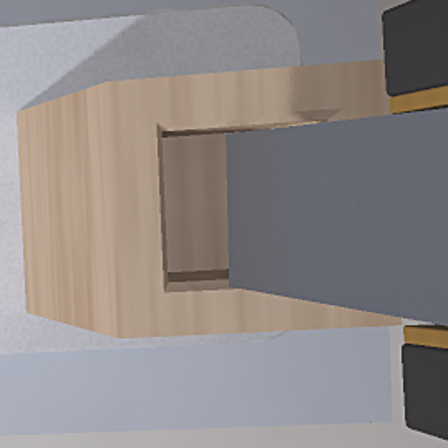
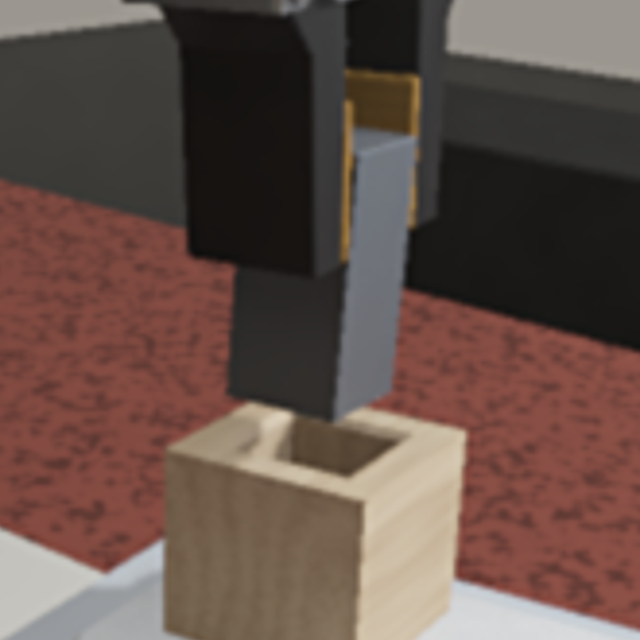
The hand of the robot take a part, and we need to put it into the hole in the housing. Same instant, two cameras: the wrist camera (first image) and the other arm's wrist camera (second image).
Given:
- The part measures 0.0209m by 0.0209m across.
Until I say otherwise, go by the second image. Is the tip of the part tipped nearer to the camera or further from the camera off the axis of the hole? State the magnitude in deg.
1 deg nearer
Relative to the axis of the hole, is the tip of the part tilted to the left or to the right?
left
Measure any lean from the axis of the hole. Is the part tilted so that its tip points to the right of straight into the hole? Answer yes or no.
no
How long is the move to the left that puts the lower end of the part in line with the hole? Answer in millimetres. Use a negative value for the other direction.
-2
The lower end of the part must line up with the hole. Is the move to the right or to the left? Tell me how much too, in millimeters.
2 mm right
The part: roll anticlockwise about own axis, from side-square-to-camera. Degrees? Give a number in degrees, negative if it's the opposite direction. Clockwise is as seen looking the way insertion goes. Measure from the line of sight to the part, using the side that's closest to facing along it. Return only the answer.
-27
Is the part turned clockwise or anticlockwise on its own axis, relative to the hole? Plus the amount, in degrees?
0 deg
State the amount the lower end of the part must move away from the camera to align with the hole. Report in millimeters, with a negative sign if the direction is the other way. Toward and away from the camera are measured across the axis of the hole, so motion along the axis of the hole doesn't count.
-2
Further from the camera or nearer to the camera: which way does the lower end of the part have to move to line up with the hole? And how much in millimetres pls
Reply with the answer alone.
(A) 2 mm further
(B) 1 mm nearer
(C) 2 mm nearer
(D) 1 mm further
C
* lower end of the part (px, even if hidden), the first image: (309, 205)
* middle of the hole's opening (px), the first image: (252, 201)
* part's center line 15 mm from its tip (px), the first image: (400, 207)
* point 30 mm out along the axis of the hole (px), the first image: (436, 195)
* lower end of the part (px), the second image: (308, 395)
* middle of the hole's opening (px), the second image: (317, 440)
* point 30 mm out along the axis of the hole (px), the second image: (326, 271)
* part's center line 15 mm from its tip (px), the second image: (315, 311)
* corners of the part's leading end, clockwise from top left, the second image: (229, 397), (286, 369), (387, 394), (332, 424)
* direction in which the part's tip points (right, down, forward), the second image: [-0.04, 0.94, 0.34]
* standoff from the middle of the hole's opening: 7 mm
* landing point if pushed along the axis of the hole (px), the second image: (306, 435)
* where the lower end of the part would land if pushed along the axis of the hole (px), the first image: (272, 206)
